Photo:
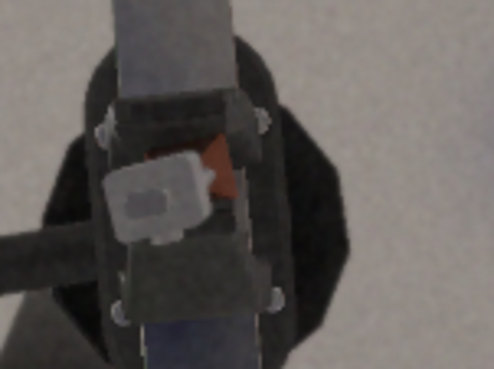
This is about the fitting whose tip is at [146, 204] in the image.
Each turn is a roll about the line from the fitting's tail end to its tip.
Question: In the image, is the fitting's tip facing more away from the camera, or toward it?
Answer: toward
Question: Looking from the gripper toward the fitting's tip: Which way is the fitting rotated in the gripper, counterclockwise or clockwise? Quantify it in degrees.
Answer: clockwise, 8 degrees
